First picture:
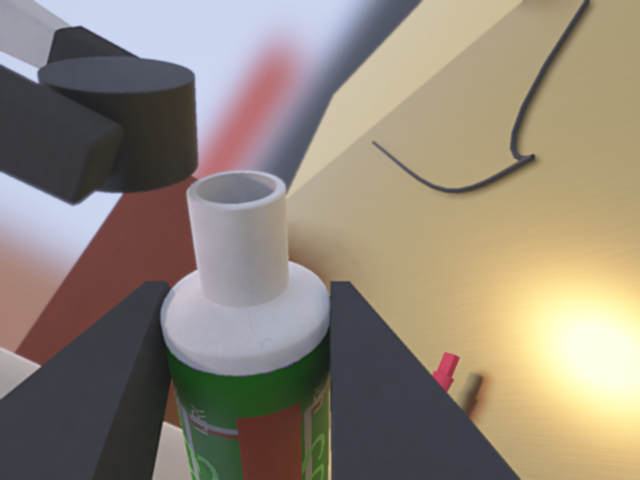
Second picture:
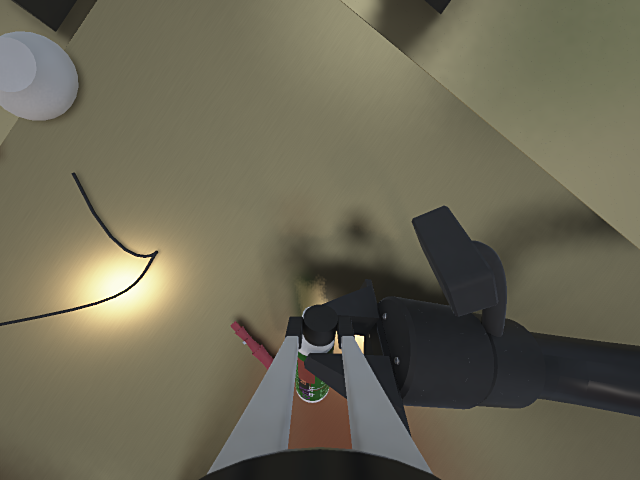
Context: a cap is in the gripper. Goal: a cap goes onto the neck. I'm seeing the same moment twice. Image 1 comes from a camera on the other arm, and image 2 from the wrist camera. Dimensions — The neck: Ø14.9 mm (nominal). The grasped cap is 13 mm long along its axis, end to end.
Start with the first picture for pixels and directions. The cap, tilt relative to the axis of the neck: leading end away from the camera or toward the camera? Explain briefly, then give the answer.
If it were straight, the cap would be seen about 71° from end-on
It's seen about 67° from end-on
Its rear end leans 71 - 67 = 4° toward the camera, so its leading end points away from the camera
Answer: Away
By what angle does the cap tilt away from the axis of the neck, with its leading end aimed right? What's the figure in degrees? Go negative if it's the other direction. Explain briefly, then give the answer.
Leading end at (130, 165)
10 mm back along its center line: (122, 94)
If it were straight, that would be at (116, 93)
The difference has a component of 6.2 px right
At about 8.02 px/mm, that's 6.2 / 8.02 = 0.8 mm
Its rear end leans asin(0.8 / 10) = 5° that way, so its leading end points left
Answer: -5
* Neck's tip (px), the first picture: (236, 187)
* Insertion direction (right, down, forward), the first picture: [0.00, 0.87, 0.48]
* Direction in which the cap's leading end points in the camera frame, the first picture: [-0.09, 0.85, 0.52]
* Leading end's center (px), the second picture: (319, 332)
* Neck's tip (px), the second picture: (314, 315)
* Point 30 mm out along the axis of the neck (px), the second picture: (314, 283)
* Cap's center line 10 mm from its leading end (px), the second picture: (320, 320)
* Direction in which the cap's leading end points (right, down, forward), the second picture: [-0.06, 0.82, 0.57]
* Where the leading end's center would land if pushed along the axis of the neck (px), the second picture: (319, 336)
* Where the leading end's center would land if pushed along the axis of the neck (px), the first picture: (136, 193)
